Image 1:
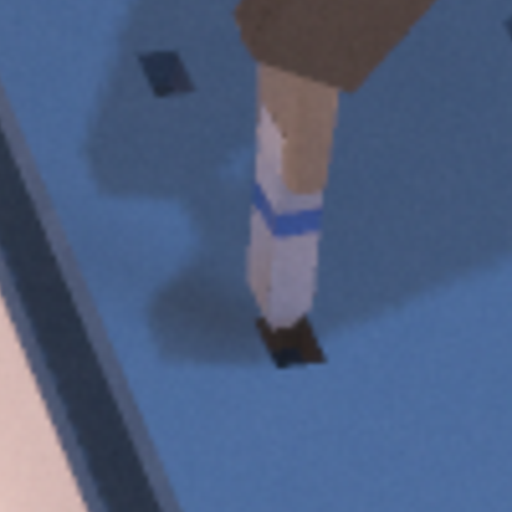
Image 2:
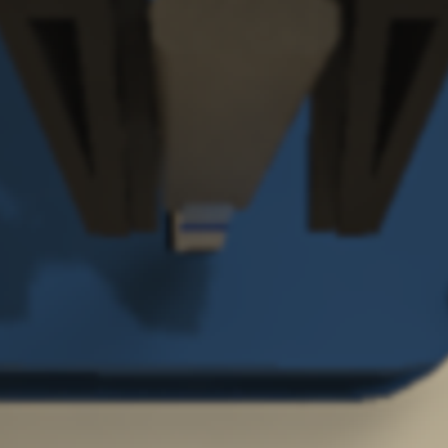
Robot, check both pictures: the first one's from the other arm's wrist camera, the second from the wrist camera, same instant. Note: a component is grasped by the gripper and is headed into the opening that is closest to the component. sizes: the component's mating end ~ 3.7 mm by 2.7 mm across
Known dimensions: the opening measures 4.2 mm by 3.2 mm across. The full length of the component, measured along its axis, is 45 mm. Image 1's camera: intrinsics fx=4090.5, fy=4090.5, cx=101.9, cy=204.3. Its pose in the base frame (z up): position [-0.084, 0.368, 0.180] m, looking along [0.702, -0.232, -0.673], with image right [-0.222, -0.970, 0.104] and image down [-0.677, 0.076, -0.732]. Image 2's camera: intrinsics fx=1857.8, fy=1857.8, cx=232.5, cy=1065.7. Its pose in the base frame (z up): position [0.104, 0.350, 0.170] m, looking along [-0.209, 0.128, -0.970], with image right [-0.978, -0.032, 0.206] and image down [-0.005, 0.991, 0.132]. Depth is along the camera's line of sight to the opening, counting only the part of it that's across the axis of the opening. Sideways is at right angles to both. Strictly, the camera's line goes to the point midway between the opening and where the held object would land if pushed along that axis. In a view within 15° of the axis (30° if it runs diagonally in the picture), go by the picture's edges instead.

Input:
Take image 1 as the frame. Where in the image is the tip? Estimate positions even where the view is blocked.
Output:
(277, 319)
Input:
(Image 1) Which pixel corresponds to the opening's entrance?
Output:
(290, 340)
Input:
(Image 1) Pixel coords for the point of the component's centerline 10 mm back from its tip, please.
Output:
(289, 179)
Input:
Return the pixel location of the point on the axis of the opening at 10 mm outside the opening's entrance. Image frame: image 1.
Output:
(314, 215)
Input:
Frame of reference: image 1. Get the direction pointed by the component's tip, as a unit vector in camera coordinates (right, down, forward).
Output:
[-0.04, 0.81, 0.59]
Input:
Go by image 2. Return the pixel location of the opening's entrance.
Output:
(191, 231)
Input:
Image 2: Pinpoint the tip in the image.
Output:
(196, 238)
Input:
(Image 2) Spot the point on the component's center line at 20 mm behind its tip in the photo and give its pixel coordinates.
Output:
(214, 159)
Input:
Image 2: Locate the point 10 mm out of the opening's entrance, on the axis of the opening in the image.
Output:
(215, 191)
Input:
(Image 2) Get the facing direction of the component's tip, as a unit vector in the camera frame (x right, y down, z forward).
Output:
[-0.08, -0.16, 0.98]
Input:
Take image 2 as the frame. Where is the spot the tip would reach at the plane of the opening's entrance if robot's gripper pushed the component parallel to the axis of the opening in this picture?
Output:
(191, 245)
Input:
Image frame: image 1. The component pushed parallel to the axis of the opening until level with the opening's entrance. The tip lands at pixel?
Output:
(272, 342)
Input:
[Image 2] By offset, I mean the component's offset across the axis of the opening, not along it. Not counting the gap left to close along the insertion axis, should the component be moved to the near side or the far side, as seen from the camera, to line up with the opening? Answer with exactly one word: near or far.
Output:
far
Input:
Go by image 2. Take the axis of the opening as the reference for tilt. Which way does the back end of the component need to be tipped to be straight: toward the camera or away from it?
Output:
The back end needs to be tipped away from the camera.
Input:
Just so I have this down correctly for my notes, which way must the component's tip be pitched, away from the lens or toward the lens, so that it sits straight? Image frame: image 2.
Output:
Toward
